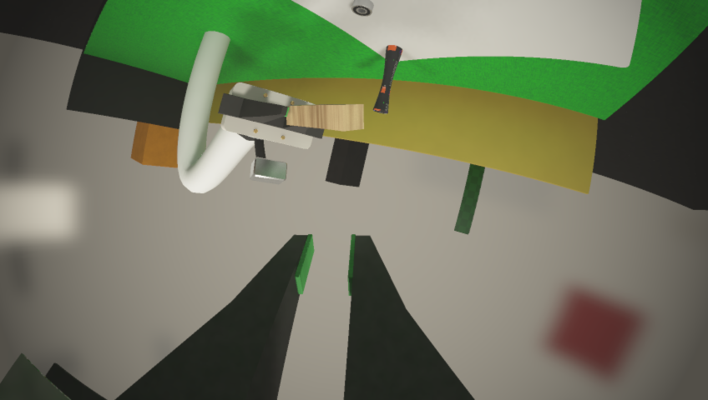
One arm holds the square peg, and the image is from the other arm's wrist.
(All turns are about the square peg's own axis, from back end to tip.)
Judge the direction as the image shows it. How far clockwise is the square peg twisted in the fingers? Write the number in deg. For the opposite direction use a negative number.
-21
